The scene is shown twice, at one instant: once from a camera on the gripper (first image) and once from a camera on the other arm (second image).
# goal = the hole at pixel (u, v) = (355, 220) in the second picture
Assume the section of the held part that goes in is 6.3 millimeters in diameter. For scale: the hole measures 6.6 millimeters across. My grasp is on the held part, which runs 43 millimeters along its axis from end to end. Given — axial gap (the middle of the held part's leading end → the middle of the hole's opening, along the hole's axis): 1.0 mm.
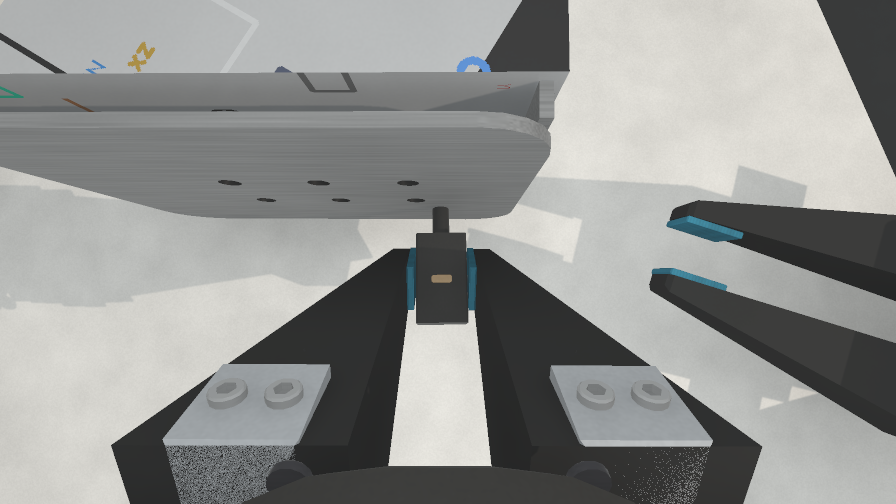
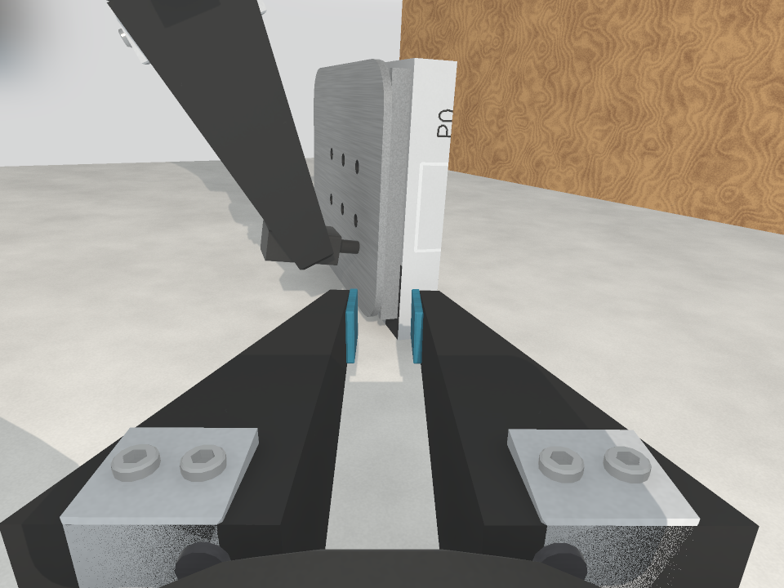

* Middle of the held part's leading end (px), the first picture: [440, 209]
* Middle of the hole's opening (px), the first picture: [416, 200]
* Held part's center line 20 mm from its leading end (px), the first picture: [441, 260]
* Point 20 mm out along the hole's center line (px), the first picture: [415, 256]
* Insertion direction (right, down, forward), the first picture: [0.01, -1.00, 0.09]
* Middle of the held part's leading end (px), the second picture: [357, 247]
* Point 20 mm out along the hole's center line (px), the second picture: [313, 221]
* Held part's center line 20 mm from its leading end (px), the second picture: [315, 244]
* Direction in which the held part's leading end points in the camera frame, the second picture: [0.92, 0.04, 0.38]
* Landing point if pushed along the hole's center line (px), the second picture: [359, 247]
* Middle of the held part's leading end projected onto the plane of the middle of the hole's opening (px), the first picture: [440, 206]
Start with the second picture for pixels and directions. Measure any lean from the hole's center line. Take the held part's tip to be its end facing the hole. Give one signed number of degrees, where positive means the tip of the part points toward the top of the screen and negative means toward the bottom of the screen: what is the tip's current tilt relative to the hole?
-7
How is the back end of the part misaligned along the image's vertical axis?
Tilted up
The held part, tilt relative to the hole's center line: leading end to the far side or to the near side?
Far side
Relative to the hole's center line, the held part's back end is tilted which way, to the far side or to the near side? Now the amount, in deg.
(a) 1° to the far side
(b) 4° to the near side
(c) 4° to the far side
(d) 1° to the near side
b
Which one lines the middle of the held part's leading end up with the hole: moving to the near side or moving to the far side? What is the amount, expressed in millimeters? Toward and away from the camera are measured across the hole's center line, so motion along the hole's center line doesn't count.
5 mm to the far side
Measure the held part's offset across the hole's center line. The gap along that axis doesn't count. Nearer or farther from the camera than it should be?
nearer
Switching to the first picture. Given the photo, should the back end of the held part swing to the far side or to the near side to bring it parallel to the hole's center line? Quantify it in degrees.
7° to the far side
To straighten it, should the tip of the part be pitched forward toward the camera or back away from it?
The tip should be pitched forward toward the camera.
